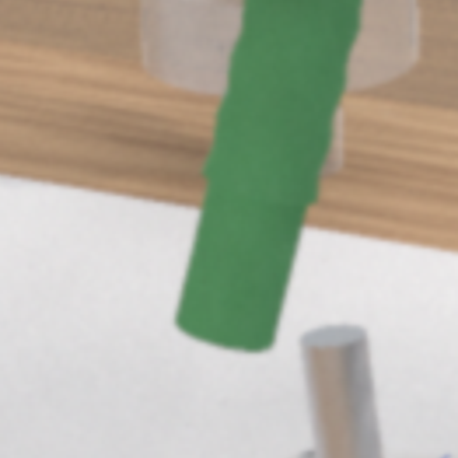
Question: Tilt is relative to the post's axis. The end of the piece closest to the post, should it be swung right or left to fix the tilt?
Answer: It should be swung right.
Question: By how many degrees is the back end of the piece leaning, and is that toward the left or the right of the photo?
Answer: 21°, toward the right.
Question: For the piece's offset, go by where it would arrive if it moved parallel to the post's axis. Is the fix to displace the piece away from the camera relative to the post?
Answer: Yes
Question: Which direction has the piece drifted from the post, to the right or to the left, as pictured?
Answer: It has drifted to the left.
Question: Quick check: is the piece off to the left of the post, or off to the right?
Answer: It's off to the left.
